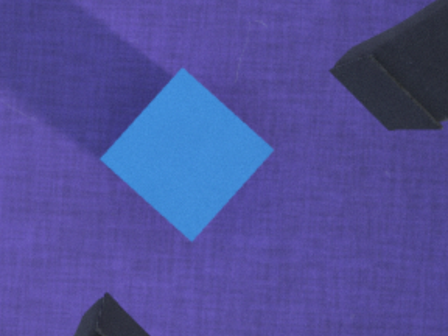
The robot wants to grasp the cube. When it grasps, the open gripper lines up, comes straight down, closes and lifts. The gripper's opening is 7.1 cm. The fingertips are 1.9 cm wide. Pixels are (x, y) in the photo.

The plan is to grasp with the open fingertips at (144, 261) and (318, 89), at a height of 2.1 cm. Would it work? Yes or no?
Yes
